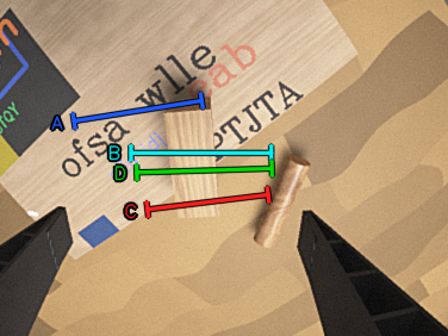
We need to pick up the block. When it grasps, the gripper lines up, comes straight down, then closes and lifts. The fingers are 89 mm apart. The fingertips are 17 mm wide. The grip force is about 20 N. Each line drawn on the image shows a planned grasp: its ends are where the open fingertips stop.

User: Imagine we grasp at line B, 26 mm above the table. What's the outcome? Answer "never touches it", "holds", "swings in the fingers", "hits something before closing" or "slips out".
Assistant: holds
